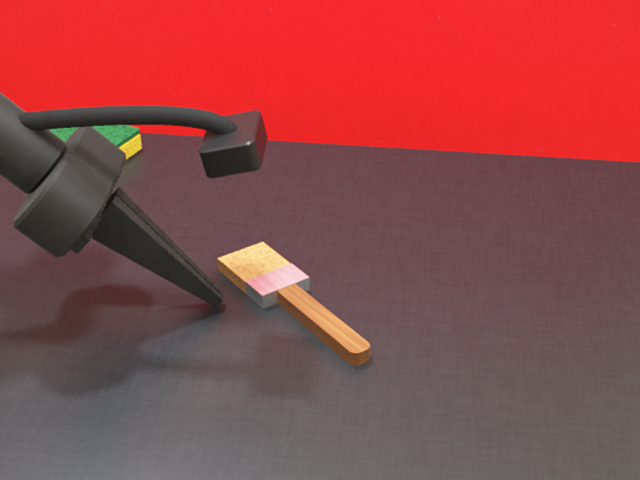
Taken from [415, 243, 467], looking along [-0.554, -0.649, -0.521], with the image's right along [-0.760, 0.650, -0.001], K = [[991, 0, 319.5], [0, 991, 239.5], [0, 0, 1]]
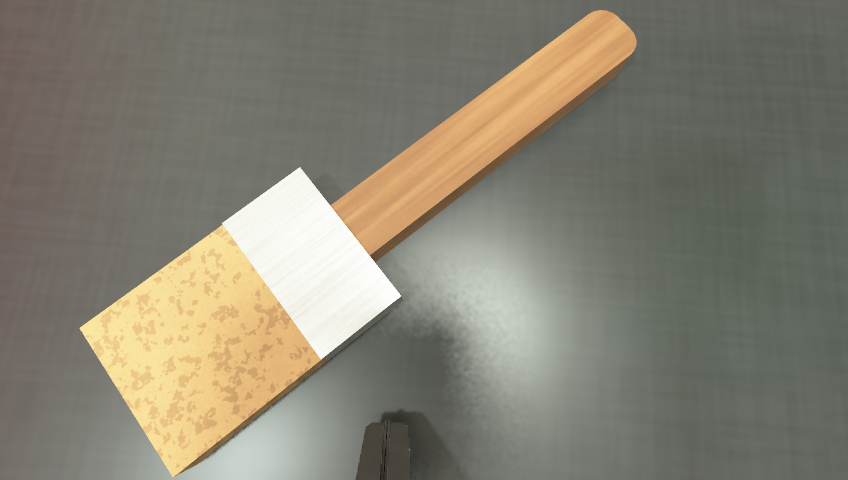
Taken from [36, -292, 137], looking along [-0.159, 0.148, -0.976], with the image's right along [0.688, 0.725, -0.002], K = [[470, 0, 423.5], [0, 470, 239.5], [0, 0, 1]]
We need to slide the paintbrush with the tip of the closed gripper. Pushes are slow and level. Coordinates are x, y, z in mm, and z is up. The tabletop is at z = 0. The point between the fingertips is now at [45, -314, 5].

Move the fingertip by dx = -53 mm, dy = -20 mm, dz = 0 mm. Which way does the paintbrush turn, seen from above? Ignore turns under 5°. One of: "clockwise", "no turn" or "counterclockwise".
clockwise

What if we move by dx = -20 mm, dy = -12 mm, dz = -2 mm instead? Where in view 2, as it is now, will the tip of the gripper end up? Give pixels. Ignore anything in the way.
[308, 405]

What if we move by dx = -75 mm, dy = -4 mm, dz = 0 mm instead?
[204, 239]
